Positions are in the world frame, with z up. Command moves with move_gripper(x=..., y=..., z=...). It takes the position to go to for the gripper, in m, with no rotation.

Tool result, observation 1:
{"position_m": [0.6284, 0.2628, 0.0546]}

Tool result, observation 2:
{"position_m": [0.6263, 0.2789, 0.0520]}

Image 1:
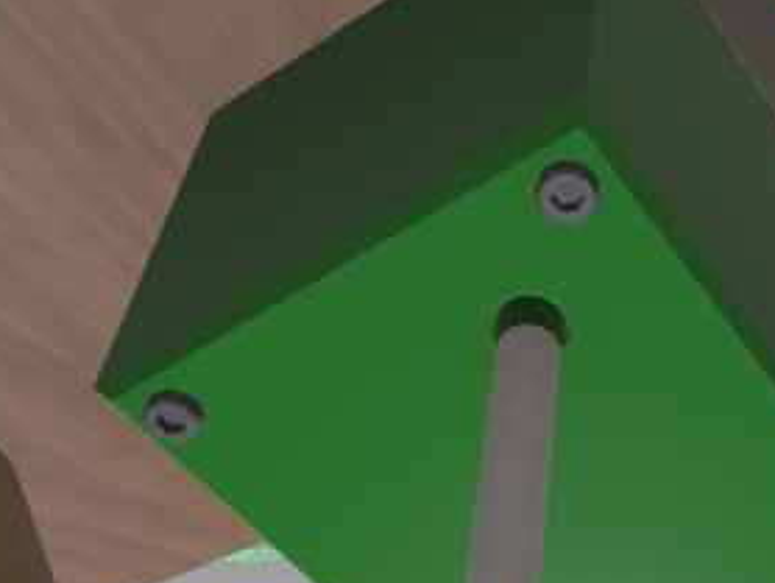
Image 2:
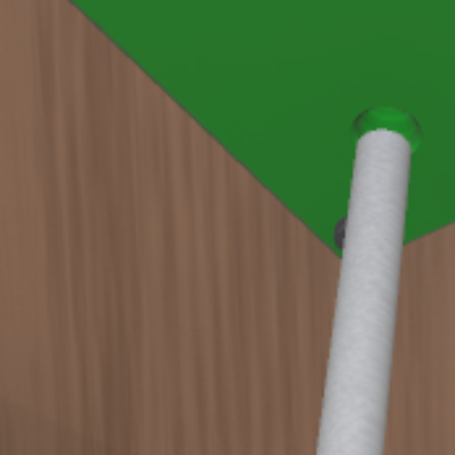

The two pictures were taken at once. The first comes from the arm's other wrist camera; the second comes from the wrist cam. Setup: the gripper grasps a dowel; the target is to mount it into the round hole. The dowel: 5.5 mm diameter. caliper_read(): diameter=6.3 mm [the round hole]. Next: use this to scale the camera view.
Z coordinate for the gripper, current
0.0520

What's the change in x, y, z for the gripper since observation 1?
[-0.0021, 0.0161, -0.0026]
